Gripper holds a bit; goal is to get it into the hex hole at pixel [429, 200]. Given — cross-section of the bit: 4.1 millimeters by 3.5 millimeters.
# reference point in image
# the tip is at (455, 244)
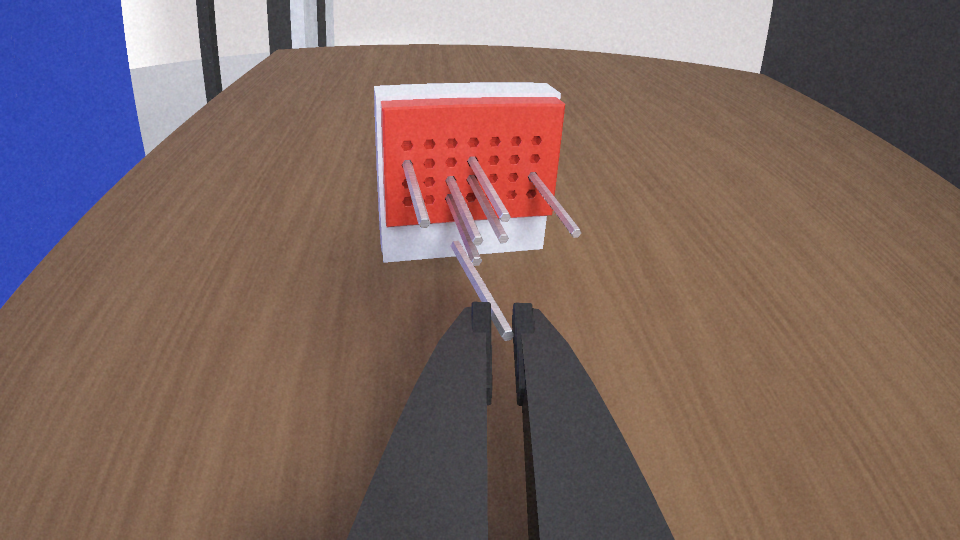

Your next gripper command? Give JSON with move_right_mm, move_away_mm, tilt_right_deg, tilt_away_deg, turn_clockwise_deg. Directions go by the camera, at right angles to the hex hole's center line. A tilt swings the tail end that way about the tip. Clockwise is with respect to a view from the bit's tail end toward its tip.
{"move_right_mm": -3.8, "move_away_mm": 1.4, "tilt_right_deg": -5, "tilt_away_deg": 2, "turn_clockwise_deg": 1}
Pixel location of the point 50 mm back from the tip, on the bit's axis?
(501, 324)
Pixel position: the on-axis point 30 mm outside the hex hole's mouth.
(441, 234)
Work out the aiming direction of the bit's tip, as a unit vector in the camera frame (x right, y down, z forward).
[-0.30, -0.49, 0.82]
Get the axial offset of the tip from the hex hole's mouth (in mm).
42.3 mm
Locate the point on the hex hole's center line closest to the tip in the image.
(446, 251)
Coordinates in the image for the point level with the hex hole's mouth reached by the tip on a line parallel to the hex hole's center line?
(436, 194)
